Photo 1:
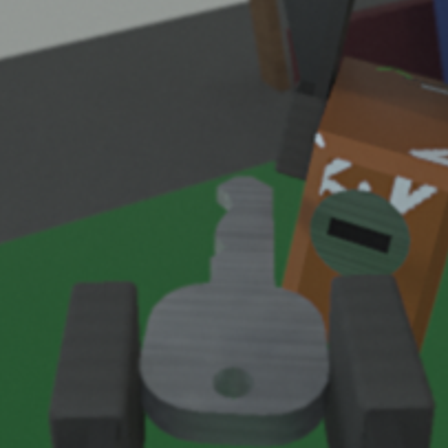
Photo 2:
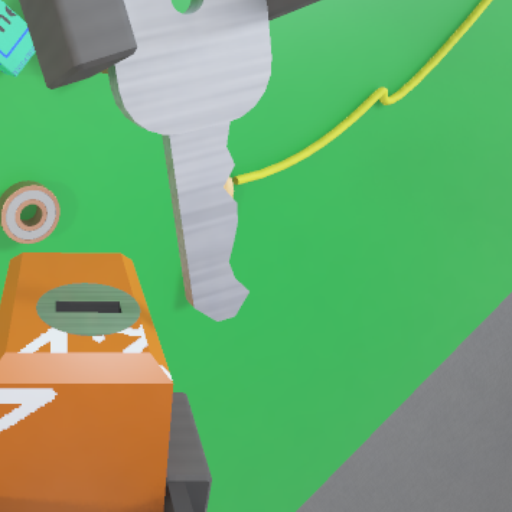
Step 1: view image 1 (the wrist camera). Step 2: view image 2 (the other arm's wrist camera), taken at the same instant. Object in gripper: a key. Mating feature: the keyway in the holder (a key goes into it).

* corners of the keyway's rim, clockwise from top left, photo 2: [55, 301], [119, 301], [121, 313], [55, 312]
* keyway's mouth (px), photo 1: [359, 235]
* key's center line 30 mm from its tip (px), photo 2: [193, 95]
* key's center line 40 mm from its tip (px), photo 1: [233, 386]
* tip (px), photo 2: [221, 314]
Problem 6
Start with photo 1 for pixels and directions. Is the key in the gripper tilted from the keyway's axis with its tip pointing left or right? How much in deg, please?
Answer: left, 11.9°
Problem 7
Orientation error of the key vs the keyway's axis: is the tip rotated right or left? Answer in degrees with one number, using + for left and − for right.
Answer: 11.9
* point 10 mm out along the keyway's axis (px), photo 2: [90, 239]
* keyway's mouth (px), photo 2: [88, 307]
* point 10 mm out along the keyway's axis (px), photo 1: [351, 275]
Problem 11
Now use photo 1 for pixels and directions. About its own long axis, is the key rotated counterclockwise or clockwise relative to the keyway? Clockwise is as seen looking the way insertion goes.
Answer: counterclockwise
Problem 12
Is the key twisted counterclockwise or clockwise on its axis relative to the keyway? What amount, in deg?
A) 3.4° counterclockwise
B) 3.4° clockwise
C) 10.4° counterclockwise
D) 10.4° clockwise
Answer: C
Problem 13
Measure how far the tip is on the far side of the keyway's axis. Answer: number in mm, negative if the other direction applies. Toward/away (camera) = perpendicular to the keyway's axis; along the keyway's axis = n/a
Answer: -0.9
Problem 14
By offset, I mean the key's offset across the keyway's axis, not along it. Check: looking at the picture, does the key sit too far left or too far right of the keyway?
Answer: Too far left
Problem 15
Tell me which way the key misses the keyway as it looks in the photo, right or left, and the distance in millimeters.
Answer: Left, 18.0 millimeters
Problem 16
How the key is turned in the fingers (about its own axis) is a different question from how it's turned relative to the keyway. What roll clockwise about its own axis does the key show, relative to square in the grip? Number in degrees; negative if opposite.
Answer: 0.9
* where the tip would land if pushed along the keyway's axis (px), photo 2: [221, 317]
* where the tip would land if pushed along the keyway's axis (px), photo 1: [244, 183]
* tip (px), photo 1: [243, 184]
